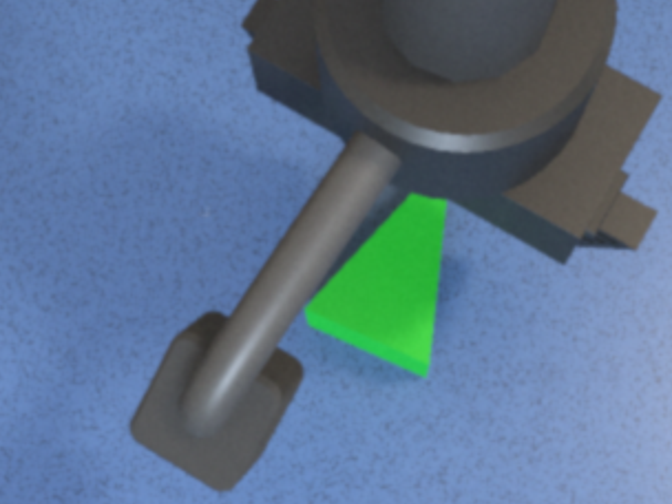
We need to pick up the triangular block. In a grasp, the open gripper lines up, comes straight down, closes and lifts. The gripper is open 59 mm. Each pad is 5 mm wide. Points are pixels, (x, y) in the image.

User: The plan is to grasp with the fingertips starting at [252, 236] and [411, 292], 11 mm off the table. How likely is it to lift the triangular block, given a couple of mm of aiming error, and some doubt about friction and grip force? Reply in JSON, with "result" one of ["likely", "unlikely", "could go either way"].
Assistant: {"result": "unlikely"}
